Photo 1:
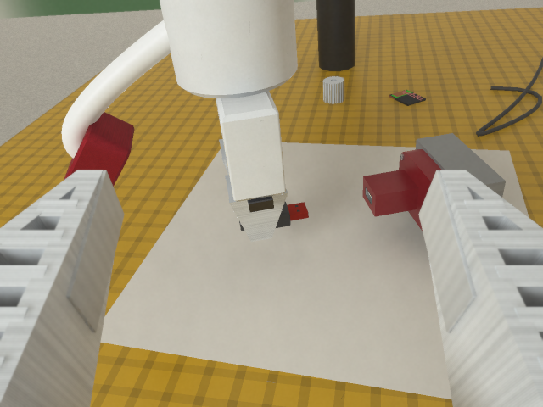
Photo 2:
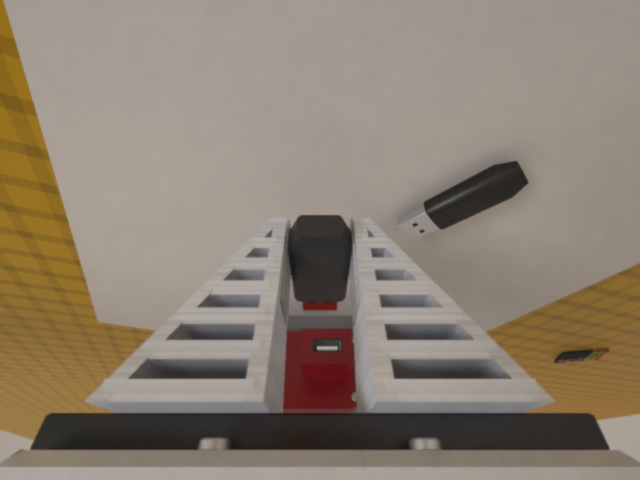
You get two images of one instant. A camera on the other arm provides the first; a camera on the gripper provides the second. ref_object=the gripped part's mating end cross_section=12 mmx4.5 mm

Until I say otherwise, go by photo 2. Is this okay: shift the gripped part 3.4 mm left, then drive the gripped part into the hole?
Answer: Not yet. That move goes the wrong way. Move the gripped part 3.4 mm right. Then push it straight in.
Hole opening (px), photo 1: (368, 196)
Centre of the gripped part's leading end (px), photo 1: (306, 209)
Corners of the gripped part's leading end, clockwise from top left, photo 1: (304, 201), (308, 212), (308, 217), (304, 207)
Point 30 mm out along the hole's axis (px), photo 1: (324, 203)
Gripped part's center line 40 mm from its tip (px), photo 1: (244, 220)
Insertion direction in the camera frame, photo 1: [0.98, -0.17, 0.08]
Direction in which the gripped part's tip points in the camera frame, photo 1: [0.98, -0.17, 0.08]
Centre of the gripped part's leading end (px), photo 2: (319, 304)
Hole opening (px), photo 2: (327, 345)
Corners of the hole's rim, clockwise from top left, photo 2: (313, 340), (340, 340), (341, 351), (313, 351)
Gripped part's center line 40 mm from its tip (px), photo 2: (319, 234)
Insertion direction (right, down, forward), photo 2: [0.00, 0.62, 0.79]
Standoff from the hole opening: 42.3 mm
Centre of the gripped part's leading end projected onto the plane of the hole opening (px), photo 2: (319, 346)
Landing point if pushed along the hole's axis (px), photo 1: (370, 198)
